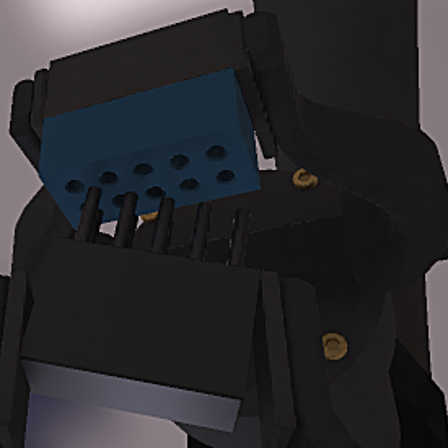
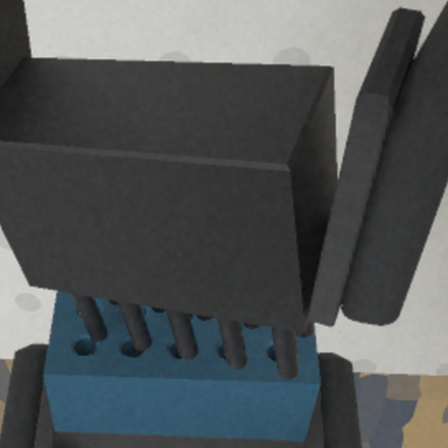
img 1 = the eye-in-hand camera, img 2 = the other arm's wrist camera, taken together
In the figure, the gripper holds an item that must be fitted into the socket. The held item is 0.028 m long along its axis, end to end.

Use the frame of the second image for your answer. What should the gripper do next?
Tilt the item's tail end 11 degrees right, pivoting on its leading end. Roll it 19 degrees counterclockwise, as seen from its tail end. Move the item 0.16 cm left and 0.30 cm farther from the camera. Then slide it straight in.

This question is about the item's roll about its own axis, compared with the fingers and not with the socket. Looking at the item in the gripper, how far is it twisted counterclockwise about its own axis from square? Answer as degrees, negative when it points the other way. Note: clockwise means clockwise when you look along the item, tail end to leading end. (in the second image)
0
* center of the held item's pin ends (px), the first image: (167, 211)
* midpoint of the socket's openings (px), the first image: (149, 182)
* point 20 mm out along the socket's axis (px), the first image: (150, 305)
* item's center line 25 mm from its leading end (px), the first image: (132, 377)
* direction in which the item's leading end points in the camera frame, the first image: [0.22, -0.83, 0.51]
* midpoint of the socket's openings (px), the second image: (181, 329)
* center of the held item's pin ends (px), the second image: (197, 332)
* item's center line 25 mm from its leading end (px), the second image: (144, 131)
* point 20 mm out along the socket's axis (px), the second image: (186, 184)
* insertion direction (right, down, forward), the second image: [0.04, 0.60, 0.80]
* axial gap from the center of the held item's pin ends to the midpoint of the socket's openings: 0.34 cm
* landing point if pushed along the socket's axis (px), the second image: (196, 352)
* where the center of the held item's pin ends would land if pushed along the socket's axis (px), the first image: (167, 193)

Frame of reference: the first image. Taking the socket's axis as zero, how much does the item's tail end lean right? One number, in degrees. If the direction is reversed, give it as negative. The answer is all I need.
-11
